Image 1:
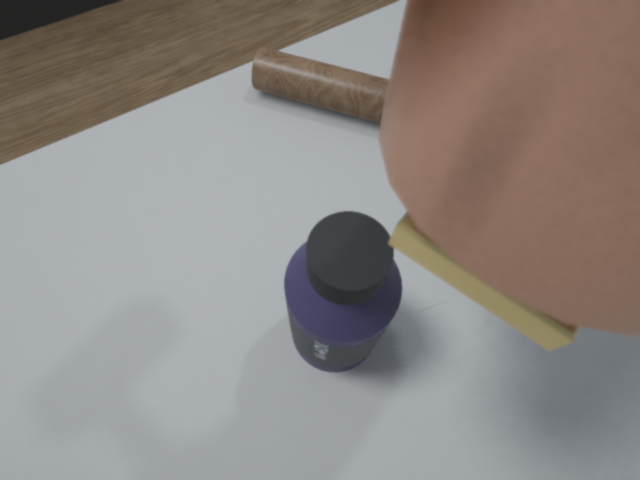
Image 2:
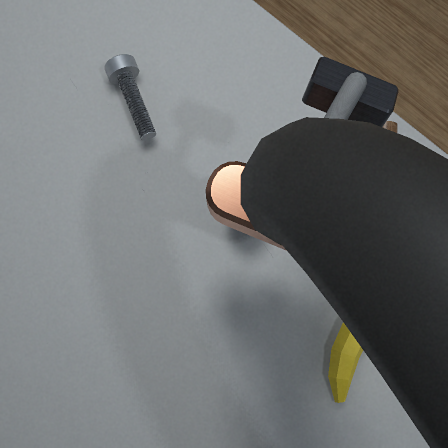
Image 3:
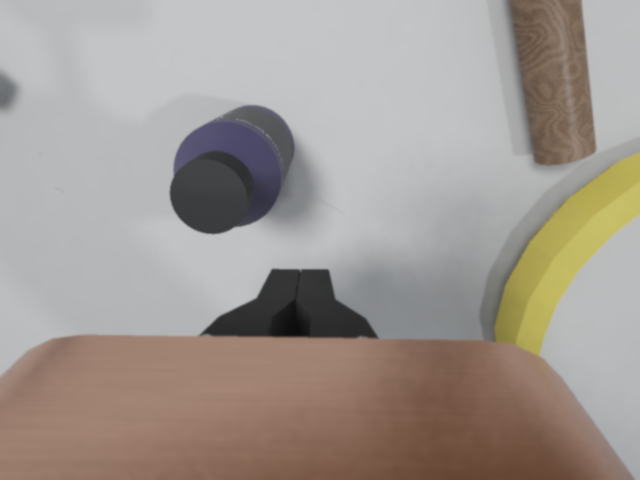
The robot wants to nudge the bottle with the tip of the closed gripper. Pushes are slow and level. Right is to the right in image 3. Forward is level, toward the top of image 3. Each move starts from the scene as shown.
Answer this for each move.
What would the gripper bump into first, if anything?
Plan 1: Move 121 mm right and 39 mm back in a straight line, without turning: Nothing
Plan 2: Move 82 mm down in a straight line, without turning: The bottle
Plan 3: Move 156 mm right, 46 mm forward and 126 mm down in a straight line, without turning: The rod
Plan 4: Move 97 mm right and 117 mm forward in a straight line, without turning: Nothing
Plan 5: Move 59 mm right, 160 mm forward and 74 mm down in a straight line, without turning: Nothing
